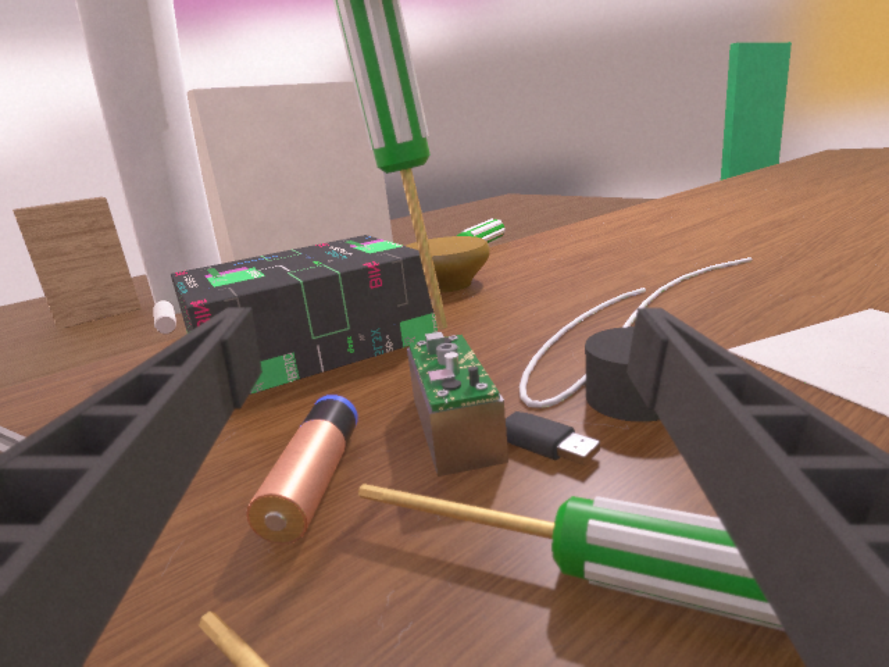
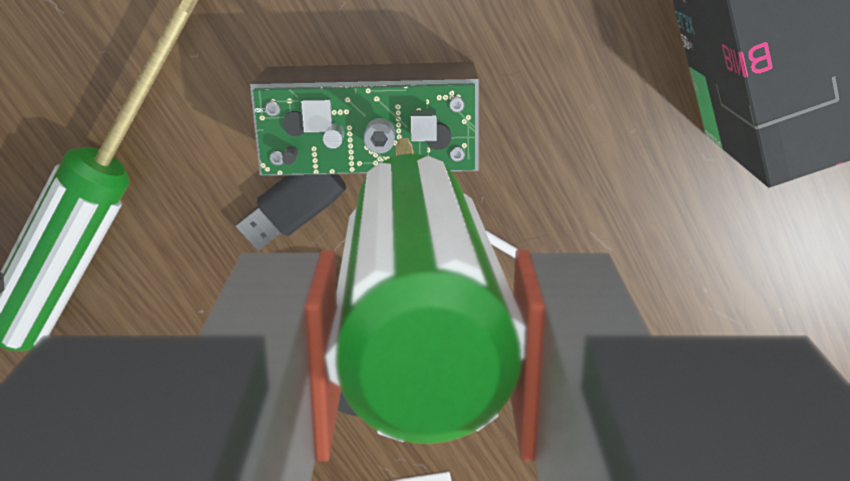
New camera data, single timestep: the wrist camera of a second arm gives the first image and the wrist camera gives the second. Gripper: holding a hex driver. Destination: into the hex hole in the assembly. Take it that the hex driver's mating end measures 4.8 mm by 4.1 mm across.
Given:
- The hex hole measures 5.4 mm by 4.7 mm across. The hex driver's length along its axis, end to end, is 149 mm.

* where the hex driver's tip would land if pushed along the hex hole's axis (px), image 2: (404,139)
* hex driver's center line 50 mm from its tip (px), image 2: (408,182)
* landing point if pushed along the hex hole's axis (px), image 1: (444,340)
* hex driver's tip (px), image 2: (403,145)
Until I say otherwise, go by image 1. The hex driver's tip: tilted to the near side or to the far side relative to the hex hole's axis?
near side
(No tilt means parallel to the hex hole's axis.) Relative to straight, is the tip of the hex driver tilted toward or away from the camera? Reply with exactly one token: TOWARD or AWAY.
TOWARD
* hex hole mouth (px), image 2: (378,139)
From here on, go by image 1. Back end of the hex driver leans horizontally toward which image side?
Left
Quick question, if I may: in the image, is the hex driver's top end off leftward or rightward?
It is off 6° leftward.
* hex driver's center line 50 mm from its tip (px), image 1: (416,216)
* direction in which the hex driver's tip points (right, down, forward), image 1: [0.22, 0.92, 0.32]
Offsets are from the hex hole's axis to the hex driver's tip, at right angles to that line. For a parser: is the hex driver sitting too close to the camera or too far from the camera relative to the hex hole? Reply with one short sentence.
It is too far from the camera.
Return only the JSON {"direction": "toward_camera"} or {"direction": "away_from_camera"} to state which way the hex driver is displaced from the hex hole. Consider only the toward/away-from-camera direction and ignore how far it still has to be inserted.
{"direction": "away_from_camera"}
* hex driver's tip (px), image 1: (442,327)
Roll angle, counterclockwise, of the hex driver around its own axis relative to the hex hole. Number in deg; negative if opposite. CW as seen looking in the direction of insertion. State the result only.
-1
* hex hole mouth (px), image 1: (446,346)
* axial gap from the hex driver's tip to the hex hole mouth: 6.1 mm
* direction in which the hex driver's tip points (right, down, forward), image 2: [-0.05, -0.29, 0.96]
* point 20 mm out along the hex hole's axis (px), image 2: (375,158)
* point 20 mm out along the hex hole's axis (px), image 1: (441,302)
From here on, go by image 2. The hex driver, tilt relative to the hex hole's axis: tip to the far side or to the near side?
far side
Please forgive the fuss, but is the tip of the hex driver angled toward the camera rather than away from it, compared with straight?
No
